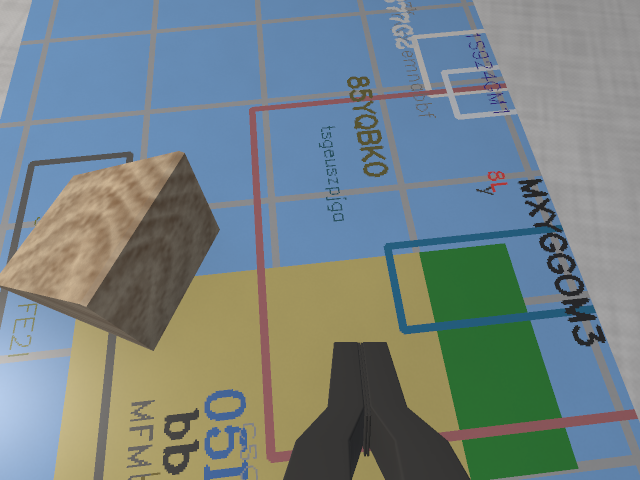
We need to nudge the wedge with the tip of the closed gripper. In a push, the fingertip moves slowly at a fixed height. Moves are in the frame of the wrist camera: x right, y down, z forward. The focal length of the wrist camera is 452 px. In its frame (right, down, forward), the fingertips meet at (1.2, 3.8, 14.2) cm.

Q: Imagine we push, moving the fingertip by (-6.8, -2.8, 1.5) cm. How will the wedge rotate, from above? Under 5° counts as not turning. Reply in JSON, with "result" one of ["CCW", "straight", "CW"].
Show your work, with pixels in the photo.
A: The push goes from (359, 360) to (159, 267).
In the photo, it goes mostly left.
The center of mass is at (115, 246). Projected to the push's height, it's at (118, 249).
The push's line passes through the center of mass.
Pushing left, through the center of mass, slides it with almost no turn.
Answer: {"result": "straight"}
